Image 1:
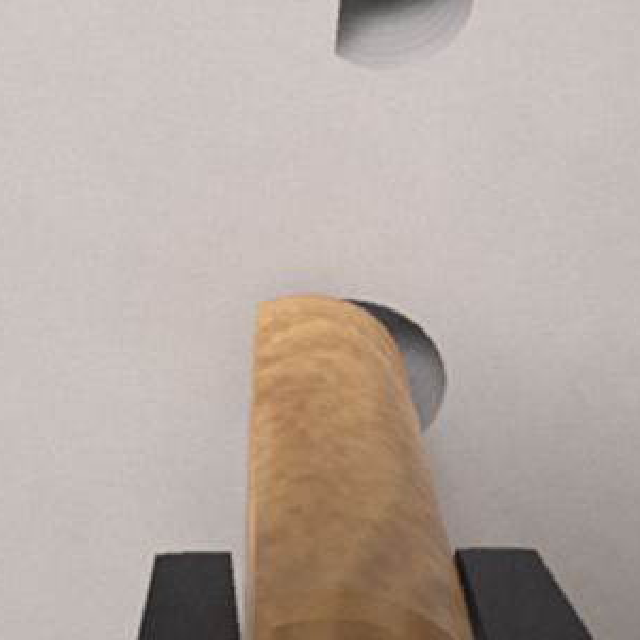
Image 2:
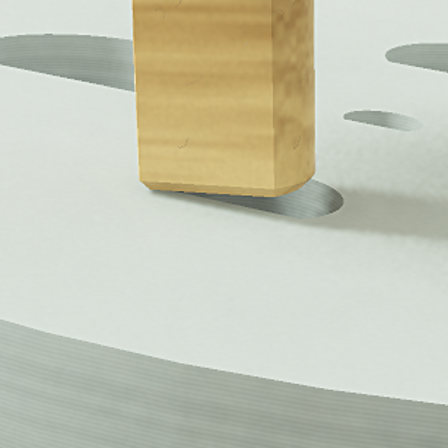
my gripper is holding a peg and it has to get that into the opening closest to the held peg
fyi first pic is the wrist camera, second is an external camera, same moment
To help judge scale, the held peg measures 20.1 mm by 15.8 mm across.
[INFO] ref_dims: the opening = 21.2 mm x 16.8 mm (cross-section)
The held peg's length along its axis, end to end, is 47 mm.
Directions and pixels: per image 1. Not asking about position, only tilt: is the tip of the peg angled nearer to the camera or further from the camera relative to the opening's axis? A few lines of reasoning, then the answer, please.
If it were straight, the peg would be seen about 37° from end-on
It's seen about 29° from end-on
Its tail end leans 37 - 29 = 8° nearer to the camera, so its tip points further from the camera
Answer: Further
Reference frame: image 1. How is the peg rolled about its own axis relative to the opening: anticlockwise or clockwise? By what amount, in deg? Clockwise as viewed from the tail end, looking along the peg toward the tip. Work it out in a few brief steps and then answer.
Across its tip, its midline runs from [241, 371] to [370, 381]
Matched to the opening, that would run from [241, 370] to [370, 381]
So it's rolled about 0°
Answer: 0°
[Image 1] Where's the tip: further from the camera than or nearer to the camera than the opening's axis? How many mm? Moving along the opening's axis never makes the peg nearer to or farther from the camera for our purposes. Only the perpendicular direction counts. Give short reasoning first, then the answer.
Image 1: tip at [305, 376], opening at [343, 383]
Image 2: tip at [226, 184], opening at [252, 191]
Let g be the gap along the axis, d the offset away from image 1's camera, and s the offset to the right in image 1
s ≈ -3.8 mm
In image 1 it looks -0.9 mm out along the axis: 0.61 g + 0.79 d + 0.02 s = -0.9
In image 2 it looks 0.5 mm out along the axis: 0.96 g - 0.06 d + 0.27 s = 0.5
Solving: g = 1.5 mm, d = -2.2 mm
Answer: Nearer, 2.2 mm
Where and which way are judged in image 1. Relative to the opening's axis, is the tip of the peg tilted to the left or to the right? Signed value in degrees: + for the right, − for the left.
-1
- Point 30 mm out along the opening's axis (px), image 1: [365, 611]
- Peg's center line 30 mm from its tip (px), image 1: [321, 563]
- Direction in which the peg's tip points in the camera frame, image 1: [0.12, -0.28, 0.95]
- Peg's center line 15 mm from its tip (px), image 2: [223, 51]
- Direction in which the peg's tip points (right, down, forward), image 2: [0.05, 0.93, 0.37]
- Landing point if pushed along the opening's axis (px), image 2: [225, 196]
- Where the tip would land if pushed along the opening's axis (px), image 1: [305, 368]
